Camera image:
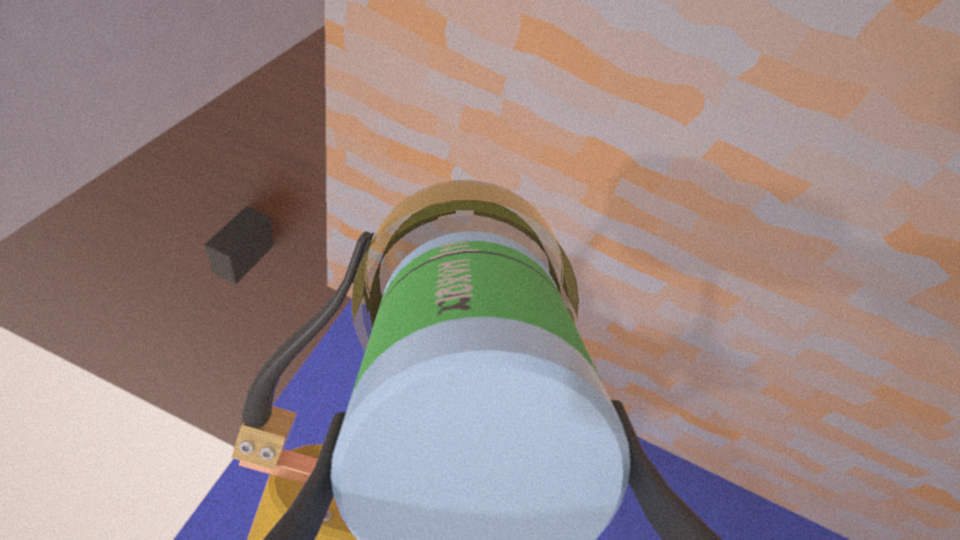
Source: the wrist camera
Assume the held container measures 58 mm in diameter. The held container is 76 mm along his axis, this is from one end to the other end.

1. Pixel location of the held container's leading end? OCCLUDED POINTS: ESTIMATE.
(471, 314)
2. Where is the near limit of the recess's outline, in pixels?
(461, 217)
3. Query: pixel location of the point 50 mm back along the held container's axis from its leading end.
(477, 406)
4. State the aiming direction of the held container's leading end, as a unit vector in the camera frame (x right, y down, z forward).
[-0.05, -0.37, 0.93]
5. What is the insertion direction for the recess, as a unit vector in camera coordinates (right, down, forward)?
[-0.04, -0.37, 0.93]
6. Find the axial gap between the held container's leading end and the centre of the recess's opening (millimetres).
2.2 mm
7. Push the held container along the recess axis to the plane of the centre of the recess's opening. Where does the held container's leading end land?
(470, 311)
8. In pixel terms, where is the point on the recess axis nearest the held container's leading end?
(466, 314)
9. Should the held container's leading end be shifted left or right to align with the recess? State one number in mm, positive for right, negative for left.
-1.5
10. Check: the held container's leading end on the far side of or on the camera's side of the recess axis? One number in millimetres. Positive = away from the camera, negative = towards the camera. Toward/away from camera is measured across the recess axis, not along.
0.1
